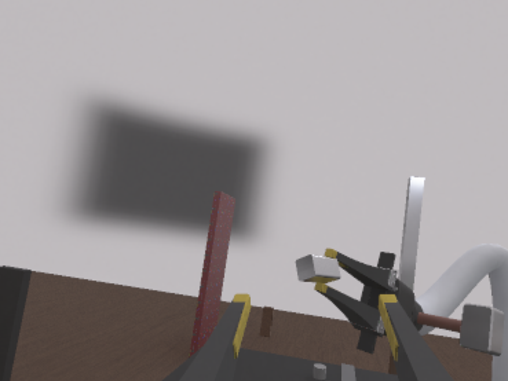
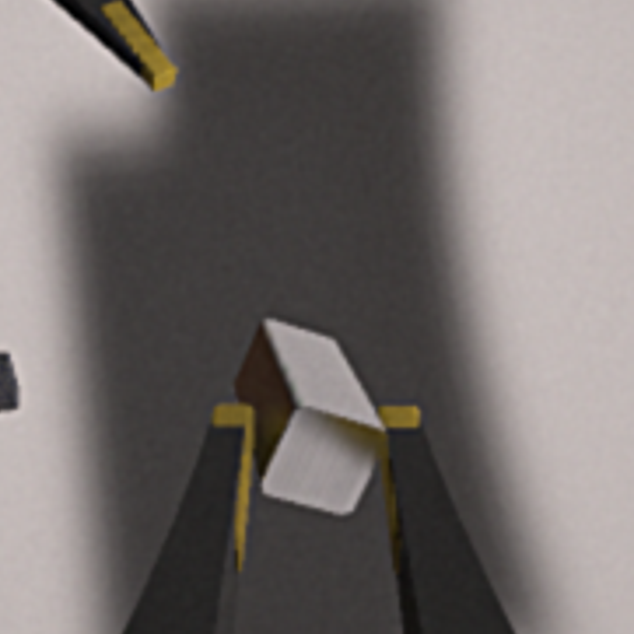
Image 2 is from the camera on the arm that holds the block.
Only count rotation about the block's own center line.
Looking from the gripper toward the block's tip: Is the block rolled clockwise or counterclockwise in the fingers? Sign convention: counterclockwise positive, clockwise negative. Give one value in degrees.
-25

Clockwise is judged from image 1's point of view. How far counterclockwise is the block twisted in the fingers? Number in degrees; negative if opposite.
25

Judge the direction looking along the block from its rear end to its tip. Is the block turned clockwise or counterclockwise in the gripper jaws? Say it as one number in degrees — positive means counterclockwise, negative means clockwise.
-25
